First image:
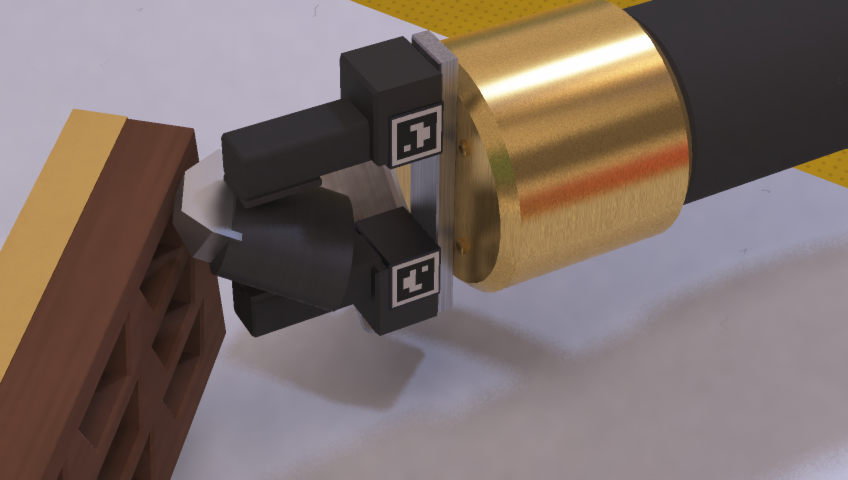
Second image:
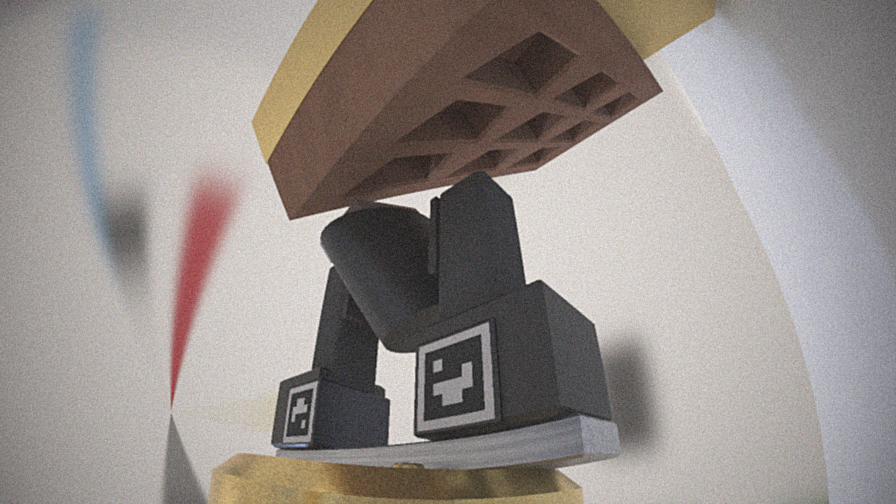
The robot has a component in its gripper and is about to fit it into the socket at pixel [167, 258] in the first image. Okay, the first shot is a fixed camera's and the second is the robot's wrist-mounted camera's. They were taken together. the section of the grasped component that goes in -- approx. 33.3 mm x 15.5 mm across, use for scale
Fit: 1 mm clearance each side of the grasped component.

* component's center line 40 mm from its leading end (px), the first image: (315, 244)

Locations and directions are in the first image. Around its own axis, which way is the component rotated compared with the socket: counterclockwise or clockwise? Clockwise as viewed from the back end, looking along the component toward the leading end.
clockwise

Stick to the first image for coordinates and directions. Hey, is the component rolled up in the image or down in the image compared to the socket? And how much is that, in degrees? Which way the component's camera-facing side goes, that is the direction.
up, 8°

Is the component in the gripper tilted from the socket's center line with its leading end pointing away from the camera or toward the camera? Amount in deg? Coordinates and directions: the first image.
toward, 28°
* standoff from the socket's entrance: 3.1 mm
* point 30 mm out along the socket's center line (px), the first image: (273, 275)
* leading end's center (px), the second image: (365, 210)
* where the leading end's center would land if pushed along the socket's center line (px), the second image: (361, 201)

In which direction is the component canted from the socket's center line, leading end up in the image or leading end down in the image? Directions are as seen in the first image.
up

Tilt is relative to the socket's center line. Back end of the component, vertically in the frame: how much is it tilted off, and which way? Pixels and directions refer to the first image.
9°, down
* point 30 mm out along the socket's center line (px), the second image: (452, 262)

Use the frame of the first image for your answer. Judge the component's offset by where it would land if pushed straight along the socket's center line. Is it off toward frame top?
Yes

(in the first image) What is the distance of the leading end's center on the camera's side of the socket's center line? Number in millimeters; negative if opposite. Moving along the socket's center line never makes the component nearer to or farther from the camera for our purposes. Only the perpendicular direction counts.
7.9

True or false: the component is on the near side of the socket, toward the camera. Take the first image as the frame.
True
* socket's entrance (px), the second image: (406, 172)
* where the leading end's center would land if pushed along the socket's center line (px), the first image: (167, 198)
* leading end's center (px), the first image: (178, 200)
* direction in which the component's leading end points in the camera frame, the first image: [-0.90, -0.30, -0.32]
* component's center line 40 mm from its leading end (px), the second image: (436, 303)
